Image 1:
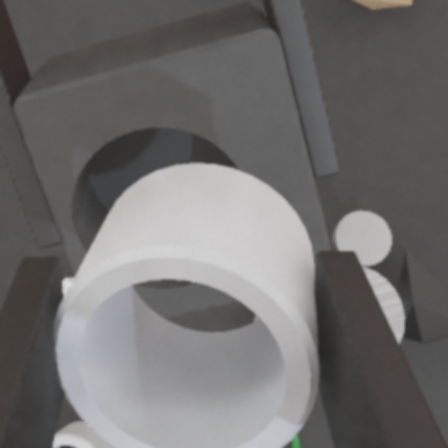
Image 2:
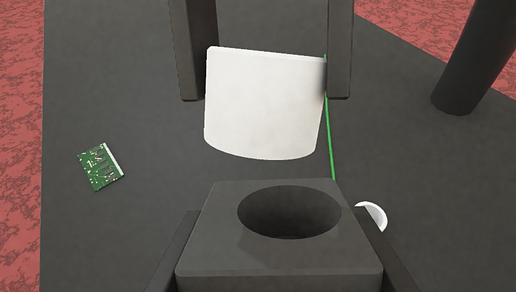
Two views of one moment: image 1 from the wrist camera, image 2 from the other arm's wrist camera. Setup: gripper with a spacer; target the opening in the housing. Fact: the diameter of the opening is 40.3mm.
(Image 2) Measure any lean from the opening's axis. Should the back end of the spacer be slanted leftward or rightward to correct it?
It should be slanted leftward.
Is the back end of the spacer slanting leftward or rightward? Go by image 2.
It slants rightward.
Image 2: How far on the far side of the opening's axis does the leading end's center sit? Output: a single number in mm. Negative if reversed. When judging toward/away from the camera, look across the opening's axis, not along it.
-1.9
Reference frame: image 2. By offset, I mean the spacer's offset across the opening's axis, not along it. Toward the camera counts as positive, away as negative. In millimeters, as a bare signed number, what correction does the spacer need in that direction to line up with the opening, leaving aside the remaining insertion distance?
-1.9
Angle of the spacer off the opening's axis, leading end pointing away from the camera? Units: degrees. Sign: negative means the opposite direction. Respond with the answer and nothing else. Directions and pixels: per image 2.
2
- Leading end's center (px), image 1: (204, 262)
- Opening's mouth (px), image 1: (160, 211)
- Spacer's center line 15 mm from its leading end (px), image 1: (193, 311)
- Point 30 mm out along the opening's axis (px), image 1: (156, 286)
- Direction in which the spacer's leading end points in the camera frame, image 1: [0.17, -0.30, 0.94]
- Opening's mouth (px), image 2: (288, 207)
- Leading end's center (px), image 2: (259, 138)
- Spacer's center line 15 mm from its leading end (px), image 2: (264, 96)
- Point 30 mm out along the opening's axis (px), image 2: (286, 133)
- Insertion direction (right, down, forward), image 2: [0.05, 0.95, 0.29]
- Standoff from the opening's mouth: 29.0 mm
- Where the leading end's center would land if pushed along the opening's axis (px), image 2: (263, 210)
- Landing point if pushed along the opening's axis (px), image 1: (199, 193)
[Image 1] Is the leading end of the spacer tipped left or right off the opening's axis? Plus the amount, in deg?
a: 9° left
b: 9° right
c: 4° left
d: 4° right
b
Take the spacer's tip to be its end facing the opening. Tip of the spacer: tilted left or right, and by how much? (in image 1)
Right by 9°
